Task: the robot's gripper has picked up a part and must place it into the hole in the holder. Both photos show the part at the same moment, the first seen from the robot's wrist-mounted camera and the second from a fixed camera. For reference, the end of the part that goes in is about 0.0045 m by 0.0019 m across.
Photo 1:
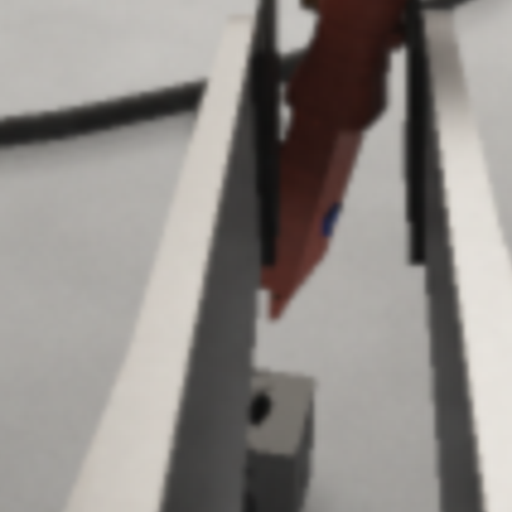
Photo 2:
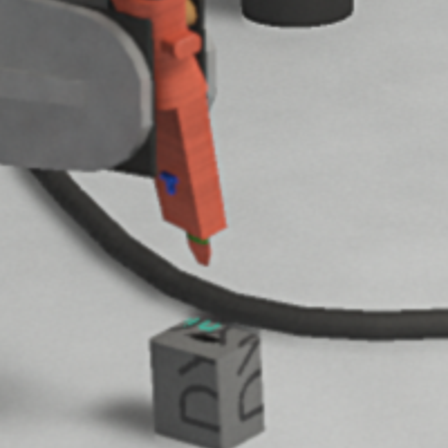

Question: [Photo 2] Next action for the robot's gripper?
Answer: Tilt the part's tail end 7° to the right and 9° away from the viewer, pivoting on its tip. Turn it 13° anticlockwise, as seen from its tail end. Shift the part 2 mm away from the viewer. Then slide it straight in.

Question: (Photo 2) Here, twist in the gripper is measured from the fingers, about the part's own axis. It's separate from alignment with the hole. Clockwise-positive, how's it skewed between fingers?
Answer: +22°

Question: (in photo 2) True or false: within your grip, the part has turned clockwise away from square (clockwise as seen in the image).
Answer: True
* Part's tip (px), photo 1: [275, 315]
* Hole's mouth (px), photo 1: [258, 408]
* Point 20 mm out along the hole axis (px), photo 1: [261, 253]
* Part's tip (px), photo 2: [202, 263]
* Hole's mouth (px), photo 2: [204, 338]
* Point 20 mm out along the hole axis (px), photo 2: [196, 197]
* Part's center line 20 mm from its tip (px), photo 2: [176, 129]
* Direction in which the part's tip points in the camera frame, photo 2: [0.07, 0.78, 0.62]
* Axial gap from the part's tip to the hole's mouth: 12 mm
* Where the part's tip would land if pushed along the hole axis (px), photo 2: [207, 343]
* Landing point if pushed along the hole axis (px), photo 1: [273, 400]

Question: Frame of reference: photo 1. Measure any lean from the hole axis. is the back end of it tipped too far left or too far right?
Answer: right
